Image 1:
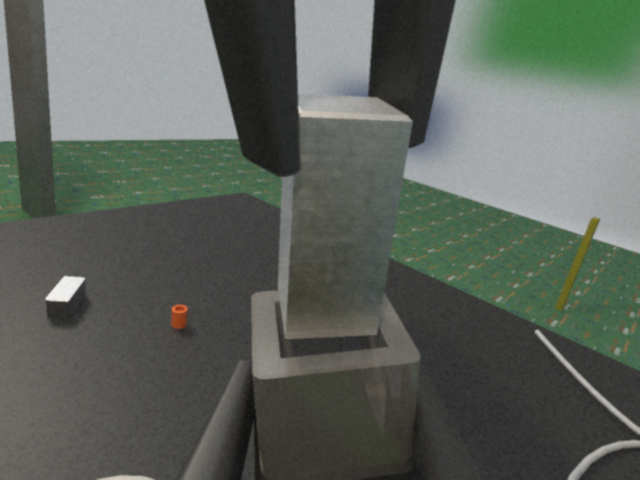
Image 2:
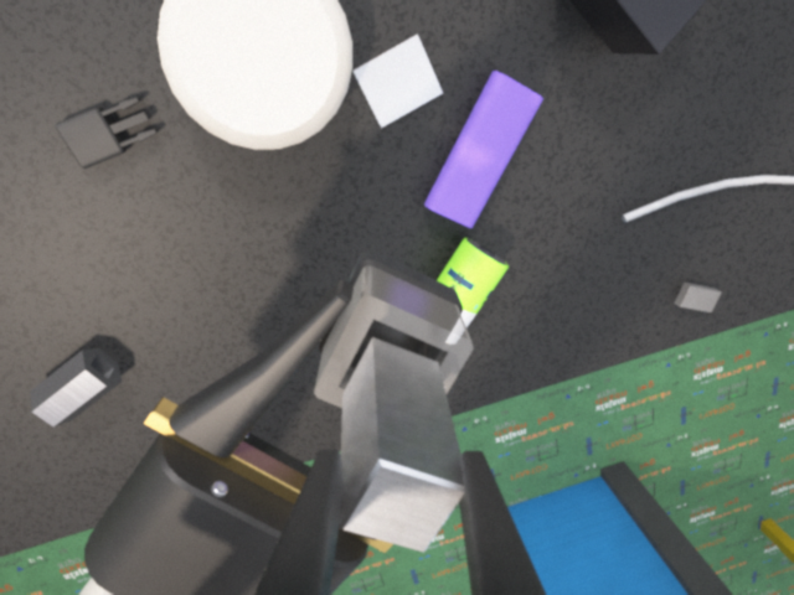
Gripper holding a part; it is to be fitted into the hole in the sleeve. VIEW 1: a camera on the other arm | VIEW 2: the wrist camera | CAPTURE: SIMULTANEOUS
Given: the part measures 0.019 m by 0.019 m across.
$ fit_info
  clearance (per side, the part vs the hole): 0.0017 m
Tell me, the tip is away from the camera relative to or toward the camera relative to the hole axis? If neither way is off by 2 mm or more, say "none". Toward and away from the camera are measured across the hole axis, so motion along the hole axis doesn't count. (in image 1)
none
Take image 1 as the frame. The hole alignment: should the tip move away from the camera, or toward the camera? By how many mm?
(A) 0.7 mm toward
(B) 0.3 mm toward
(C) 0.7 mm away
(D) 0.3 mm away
C
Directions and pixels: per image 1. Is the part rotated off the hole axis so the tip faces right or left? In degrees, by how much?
left, 5 degrees
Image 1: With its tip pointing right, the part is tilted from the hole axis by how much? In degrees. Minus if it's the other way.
-5
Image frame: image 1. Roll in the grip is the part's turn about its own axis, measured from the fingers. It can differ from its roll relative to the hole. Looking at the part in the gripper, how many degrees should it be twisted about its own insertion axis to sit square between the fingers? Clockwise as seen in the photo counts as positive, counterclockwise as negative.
-26°
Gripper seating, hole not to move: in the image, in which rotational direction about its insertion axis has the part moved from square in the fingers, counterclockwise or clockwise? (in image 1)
Clockwise
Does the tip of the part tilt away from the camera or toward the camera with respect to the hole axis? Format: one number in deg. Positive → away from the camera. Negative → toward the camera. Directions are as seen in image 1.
+4
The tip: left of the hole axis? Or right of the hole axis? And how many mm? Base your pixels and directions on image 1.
left, 0.6 mm
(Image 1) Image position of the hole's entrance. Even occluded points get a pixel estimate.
[326, 322]
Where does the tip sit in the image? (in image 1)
[323, 312]
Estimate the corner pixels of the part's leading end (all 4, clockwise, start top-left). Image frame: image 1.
[281, 291], [352, 289], [371, 335], [288, 339]
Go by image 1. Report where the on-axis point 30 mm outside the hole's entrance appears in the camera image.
[325, 196]
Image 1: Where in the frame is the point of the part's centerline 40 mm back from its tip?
[341, 133]
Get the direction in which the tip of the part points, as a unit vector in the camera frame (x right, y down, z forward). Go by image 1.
[-0.08, 0.89, 0.44]
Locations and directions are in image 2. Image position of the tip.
[389, 376]
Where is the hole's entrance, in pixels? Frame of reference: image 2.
[392, 369]
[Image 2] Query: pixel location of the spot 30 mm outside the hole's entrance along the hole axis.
[396, 433]
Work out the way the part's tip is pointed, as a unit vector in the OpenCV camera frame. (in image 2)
[-0.07, -0.44, 0.90]
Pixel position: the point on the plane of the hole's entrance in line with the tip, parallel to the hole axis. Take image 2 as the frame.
[389, 370]
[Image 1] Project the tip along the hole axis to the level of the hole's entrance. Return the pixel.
[323, 324]
